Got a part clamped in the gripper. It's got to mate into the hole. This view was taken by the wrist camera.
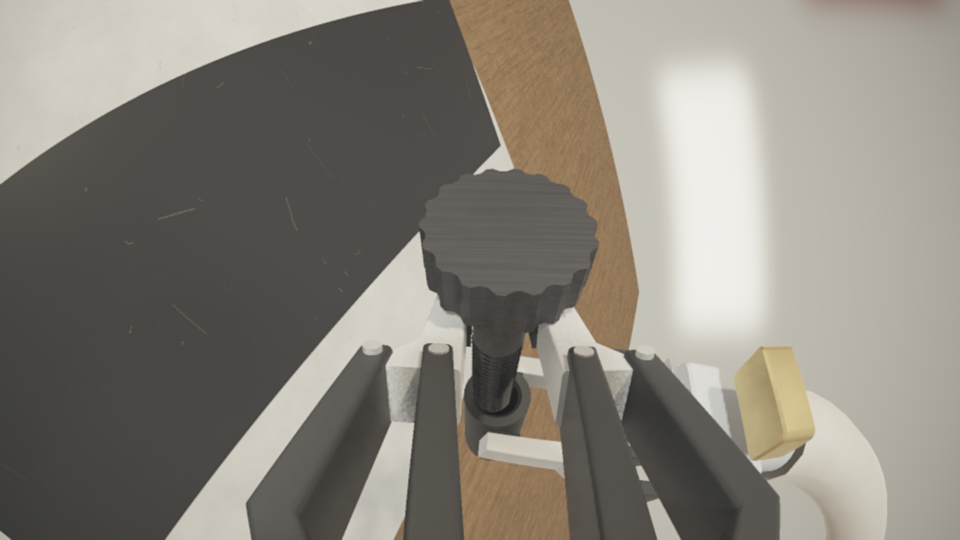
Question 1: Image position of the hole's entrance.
(497, 394)

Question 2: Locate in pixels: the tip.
(491, 394)

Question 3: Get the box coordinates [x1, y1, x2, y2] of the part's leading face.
[473, 377, 510, 411]

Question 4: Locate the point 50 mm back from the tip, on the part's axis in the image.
(497, 344)

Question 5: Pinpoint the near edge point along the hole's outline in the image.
(494, 414)

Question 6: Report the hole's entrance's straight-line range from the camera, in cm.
21.0 cm

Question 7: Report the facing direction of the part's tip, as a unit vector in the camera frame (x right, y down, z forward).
[-0.02, 0.64, 0.77]

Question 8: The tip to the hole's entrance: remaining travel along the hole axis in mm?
2.1 mm

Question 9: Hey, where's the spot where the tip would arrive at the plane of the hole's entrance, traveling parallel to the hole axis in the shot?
(491, 396)

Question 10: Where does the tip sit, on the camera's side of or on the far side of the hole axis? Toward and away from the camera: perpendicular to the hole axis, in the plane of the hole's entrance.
Camera's side

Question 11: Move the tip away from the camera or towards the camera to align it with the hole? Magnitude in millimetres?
Away, 1.0 mm

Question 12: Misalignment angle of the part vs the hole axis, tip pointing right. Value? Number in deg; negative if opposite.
0

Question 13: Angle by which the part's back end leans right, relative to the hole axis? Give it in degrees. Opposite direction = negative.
0
